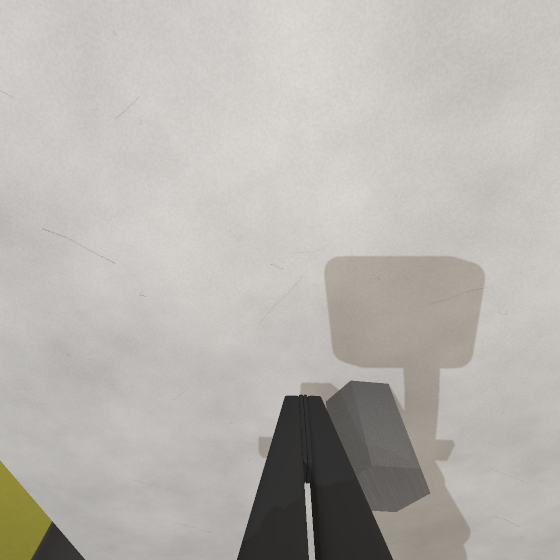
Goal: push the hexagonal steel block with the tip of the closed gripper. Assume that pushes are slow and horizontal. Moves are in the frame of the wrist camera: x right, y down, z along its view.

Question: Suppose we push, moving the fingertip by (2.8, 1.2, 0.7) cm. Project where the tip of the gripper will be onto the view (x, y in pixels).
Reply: (366, 428)

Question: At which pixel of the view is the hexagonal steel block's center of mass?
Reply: (371, 442)

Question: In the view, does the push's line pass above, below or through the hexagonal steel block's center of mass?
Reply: Above it

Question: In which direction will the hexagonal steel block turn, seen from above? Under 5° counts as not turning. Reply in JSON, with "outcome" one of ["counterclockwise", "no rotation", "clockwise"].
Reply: {"outcome": "clockwise"}

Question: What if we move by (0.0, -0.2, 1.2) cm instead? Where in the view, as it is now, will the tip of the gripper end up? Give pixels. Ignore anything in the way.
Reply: (300, 388)

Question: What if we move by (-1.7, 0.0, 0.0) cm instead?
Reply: (260, 405)

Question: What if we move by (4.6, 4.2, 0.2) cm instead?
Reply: (415, 506)
